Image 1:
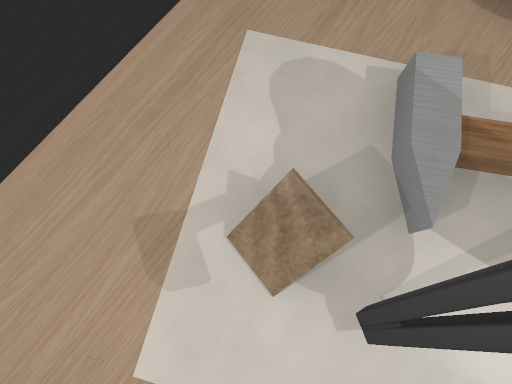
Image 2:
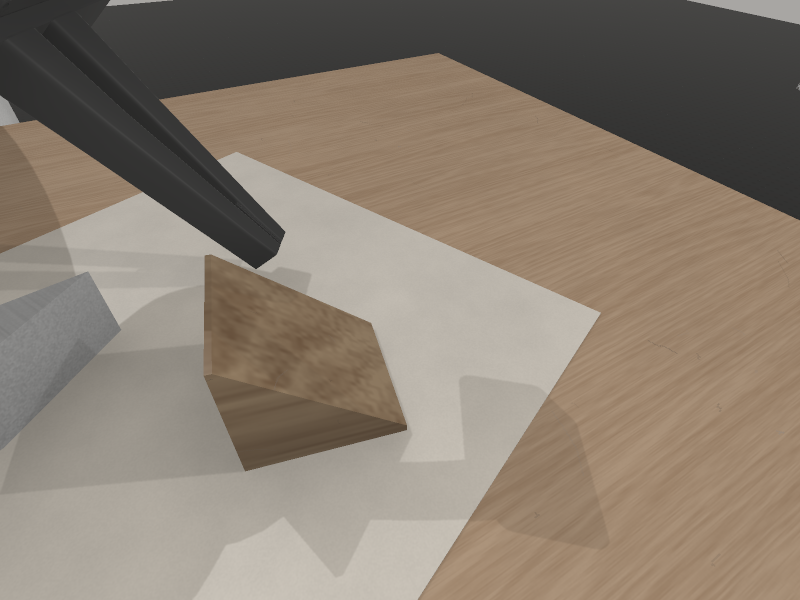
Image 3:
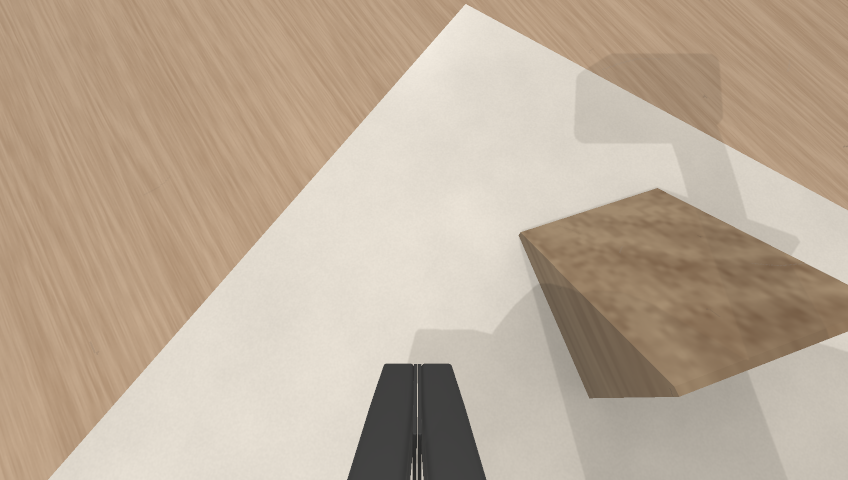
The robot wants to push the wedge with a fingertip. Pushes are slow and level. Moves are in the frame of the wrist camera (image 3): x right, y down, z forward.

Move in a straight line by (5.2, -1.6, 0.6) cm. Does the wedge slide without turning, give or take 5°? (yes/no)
yes

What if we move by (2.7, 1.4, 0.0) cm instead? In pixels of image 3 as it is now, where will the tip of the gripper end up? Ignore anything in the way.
(515, 439)
